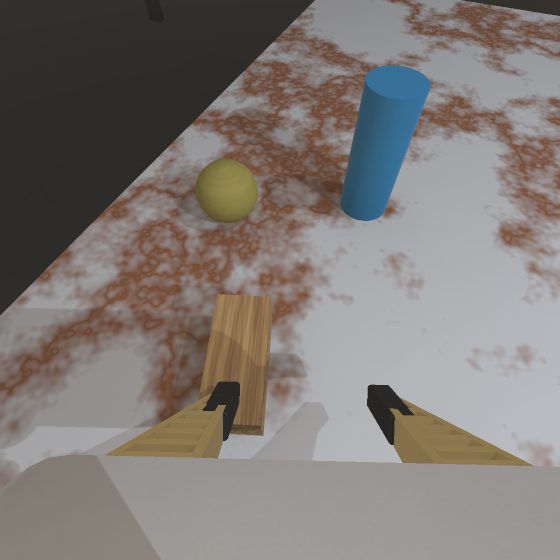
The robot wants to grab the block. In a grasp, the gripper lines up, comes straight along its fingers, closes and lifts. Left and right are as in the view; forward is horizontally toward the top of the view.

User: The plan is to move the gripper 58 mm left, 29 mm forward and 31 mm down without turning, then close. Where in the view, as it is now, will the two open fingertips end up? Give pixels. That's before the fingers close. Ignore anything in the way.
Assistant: (150, 355) and (250, 357)

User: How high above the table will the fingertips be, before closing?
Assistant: 8 mm

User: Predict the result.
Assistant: A finger hits the block on the way in.
